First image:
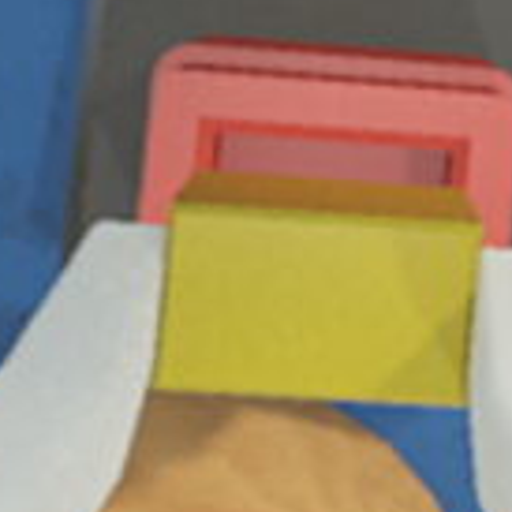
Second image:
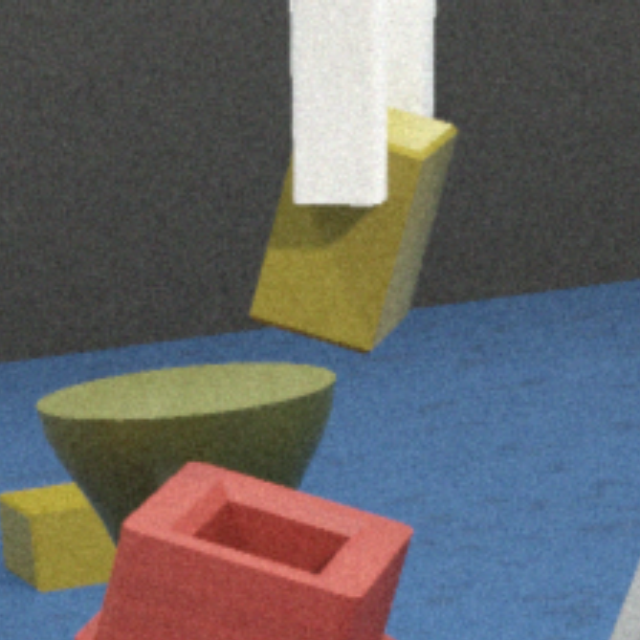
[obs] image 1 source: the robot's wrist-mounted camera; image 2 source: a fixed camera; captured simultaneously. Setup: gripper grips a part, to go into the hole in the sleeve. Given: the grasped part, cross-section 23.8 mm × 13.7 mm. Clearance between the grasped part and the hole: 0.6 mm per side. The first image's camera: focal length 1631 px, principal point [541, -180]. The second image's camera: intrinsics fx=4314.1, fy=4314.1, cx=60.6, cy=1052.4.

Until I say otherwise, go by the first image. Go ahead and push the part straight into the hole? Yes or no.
Yes. It's lined up and straight, so slide it straight in.
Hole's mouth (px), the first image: [327, 216]
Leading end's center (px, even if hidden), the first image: [323, 255]
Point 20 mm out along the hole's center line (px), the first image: [324, 248]
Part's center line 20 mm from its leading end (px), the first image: [318, 300]
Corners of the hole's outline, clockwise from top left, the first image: [213, 134], [454, 152], [440, 297], [198, 281]
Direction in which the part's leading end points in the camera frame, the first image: [-0.12, 0.09, 0.99]
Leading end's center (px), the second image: [328, 320]
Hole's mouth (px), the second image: [272, 526]
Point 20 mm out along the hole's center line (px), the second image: [318, 356]
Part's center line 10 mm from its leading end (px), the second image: [352, 233]
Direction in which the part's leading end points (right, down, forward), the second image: [-0.24, 0.90, 0.38]
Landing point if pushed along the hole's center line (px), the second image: [272, 527]
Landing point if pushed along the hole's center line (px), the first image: [327, 215]
